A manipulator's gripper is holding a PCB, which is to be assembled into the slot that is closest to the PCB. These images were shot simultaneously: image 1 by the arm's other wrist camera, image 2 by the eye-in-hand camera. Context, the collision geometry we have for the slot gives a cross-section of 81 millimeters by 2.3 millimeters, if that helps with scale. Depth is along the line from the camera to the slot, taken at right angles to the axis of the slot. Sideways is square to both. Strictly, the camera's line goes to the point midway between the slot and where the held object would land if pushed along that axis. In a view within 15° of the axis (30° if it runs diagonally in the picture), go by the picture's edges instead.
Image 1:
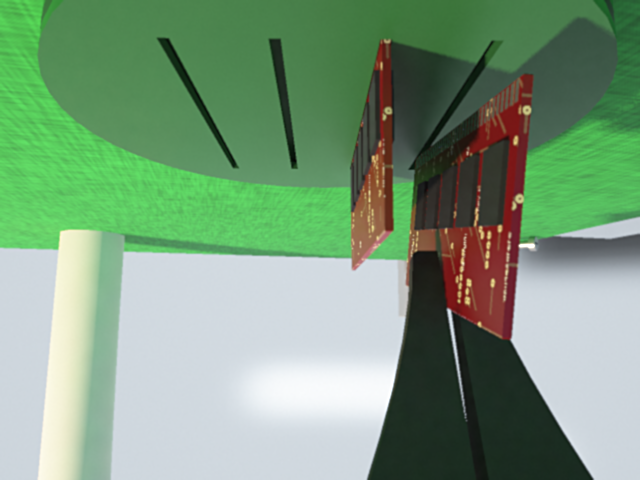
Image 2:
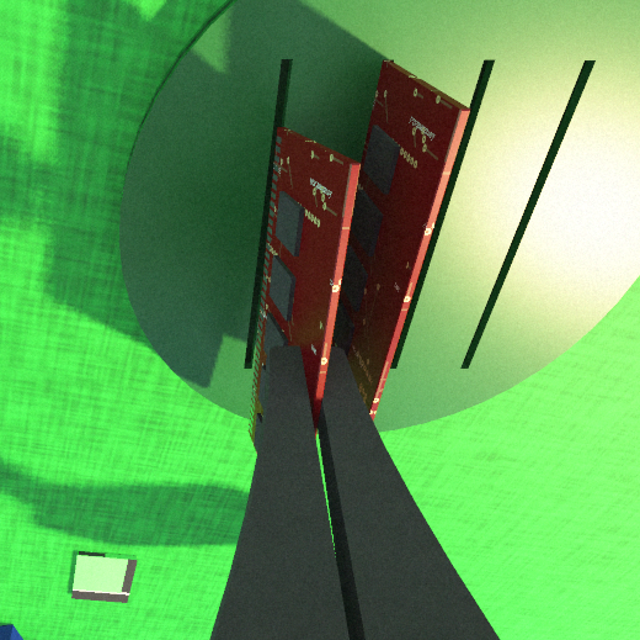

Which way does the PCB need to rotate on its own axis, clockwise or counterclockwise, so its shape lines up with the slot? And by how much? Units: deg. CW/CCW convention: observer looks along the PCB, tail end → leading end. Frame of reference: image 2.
0°

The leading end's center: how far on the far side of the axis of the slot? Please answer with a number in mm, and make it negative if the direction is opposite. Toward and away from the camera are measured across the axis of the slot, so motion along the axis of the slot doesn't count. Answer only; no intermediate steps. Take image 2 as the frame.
11.8

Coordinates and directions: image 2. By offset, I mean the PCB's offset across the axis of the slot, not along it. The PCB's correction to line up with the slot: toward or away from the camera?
Toward

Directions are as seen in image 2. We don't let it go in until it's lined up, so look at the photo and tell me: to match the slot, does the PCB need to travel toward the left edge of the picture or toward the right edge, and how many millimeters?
Toward the right edge, 4.3 mm

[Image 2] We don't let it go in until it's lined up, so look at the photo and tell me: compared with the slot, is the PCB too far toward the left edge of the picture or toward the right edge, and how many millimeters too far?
Toward the left edge, 4.3 mm

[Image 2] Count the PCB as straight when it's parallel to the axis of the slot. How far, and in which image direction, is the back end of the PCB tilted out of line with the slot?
7° to the right

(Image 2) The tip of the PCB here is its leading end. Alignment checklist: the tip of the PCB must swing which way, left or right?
right

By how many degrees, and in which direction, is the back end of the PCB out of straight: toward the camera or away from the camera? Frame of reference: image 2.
7°, toward the camera

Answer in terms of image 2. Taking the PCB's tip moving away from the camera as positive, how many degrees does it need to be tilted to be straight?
-7°
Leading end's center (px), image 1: (453, 130)
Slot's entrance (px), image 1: (440, 125)
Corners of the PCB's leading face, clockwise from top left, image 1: (416, 157), (518, 76), (528, 77), (421, 157)
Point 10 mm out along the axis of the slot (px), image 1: (442, 161)
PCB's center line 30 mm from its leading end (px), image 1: (443, 254)
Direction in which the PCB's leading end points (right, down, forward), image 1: [0.08, -1.00, -0.01]
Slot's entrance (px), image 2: (264, 239)
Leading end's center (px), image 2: (263, 297)
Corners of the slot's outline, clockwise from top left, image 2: (280, 65), (291, 65), (252, 365), (244, 365)
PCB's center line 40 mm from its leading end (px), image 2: (317, 383)
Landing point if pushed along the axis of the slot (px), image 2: (260, 284)
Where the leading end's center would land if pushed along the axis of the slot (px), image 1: (452, 105)
